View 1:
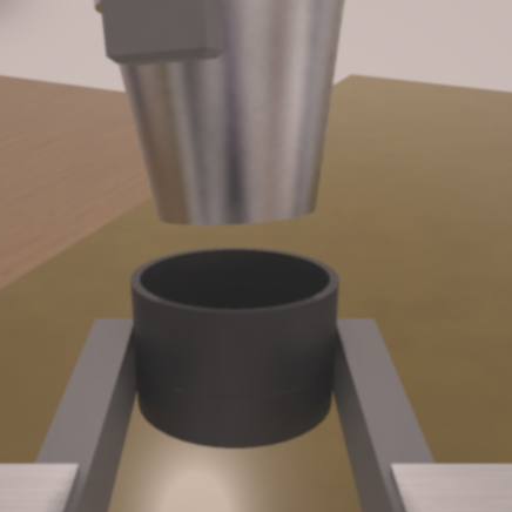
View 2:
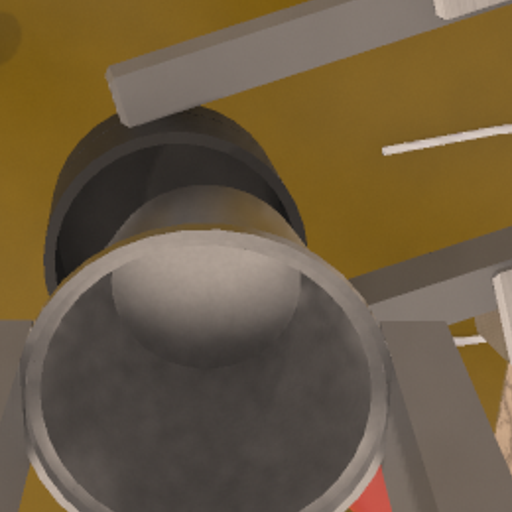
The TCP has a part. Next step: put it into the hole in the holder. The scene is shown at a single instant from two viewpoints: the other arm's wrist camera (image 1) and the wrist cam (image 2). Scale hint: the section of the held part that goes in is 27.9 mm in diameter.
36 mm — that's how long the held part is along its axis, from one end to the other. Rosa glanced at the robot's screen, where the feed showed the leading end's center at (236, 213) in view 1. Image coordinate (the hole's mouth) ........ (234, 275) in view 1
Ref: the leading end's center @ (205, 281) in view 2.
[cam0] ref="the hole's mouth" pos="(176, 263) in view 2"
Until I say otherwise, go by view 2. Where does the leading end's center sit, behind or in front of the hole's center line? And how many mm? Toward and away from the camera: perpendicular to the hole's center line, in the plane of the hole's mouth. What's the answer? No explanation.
0.6 mm in front
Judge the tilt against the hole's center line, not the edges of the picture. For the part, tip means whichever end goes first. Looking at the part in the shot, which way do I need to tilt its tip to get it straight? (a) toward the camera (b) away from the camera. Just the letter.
b
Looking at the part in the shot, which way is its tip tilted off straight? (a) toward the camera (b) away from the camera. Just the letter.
a
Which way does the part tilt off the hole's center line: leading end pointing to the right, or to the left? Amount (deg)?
5° right
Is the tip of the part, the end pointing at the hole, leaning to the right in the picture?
Yes
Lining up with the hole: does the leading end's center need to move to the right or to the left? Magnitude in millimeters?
3.6 mm left
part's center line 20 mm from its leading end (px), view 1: (230, 94)
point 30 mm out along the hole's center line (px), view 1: (234, 109)
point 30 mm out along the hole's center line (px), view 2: (189, 335)
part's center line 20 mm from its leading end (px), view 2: (205, 345)
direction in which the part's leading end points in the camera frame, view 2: [0.02, -0.44, 0.90]
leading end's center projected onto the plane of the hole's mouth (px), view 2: (199, 254)
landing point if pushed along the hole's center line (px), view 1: (236, 281)
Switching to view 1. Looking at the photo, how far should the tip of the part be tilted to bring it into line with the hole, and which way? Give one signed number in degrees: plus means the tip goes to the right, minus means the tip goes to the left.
-3°
